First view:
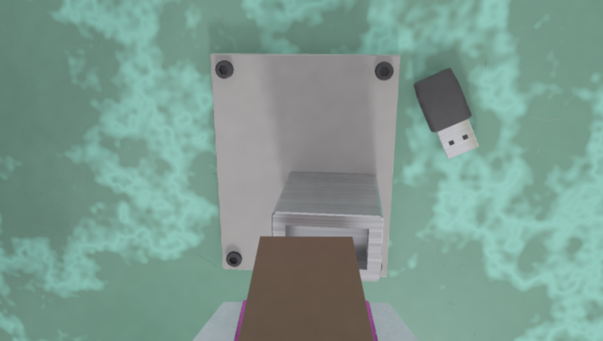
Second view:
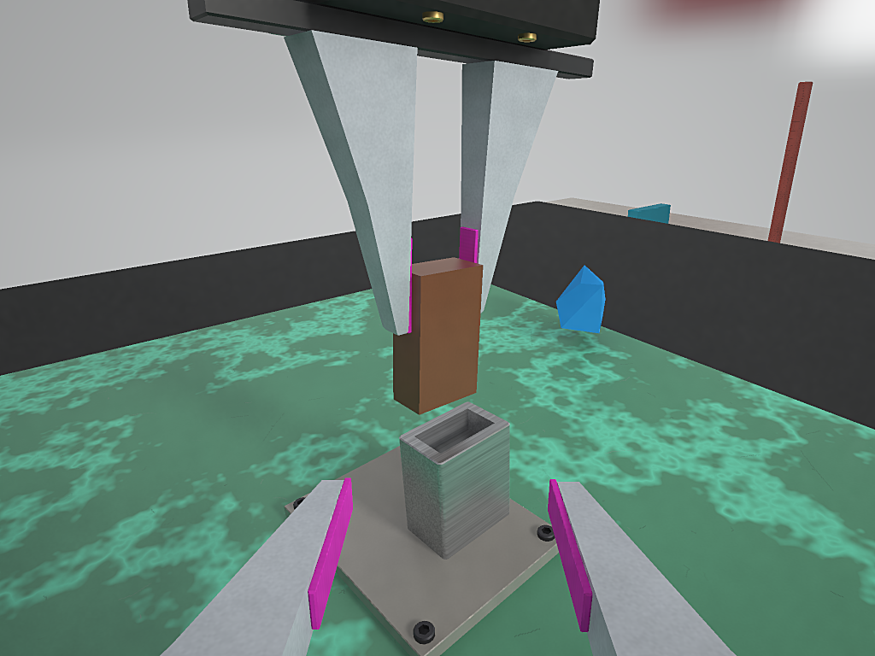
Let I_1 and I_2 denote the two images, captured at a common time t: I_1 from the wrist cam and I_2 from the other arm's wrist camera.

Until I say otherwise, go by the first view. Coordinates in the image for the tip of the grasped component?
(306, 258)

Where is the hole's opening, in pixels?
(326, 247)

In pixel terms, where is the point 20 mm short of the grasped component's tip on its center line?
(306, 299)

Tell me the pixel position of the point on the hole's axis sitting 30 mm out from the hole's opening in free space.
(320, 302)

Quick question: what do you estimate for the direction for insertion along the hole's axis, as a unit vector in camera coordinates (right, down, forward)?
[0.10, -0.31, 0.95]

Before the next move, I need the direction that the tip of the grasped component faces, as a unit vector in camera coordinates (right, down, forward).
[0.01, -0.32, 0.95]

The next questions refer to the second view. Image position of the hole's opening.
(455, 429)

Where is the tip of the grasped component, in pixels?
(435, 395)

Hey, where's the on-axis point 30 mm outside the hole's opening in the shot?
(451, 354)

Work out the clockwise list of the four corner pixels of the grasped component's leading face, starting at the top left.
(393, 399), (449, 379), (476, 392), (419, 415)

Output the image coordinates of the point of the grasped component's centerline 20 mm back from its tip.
(436, 342)

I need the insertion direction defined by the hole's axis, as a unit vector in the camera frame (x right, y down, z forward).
[0.04, 0.92, 0.39]

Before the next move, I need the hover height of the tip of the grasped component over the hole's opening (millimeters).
14.5

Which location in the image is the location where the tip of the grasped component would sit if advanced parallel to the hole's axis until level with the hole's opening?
(437, 431)

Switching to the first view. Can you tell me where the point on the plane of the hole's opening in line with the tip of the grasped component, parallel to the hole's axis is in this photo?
(310, 236)

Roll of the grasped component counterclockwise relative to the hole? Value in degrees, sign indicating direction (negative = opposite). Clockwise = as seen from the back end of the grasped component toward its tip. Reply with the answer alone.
0

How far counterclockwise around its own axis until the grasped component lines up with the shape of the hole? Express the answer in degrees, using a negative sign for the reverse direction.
0

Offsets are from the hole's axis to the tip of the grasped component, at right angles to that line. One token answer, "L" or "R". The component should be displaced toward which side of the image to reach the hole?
R

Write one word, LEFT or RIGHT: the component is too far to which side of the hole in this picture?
LEFT

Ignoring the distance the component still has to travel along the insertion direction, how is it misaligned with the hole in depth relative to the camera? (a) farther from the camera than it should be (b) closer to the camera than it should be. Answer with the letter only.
b

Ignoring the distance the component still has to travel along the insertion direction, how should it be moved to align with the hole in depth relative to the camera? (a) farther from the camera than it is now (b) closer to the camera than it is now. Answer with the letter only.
a

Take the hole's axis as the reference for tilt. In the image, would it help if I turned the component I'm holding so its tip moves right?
Yes

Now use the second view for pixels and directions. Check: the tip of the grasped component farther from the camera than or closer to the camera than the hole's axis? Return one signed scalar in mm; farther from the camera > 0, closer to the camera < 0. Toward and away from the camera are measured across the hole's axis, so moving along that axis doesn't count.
-0.4
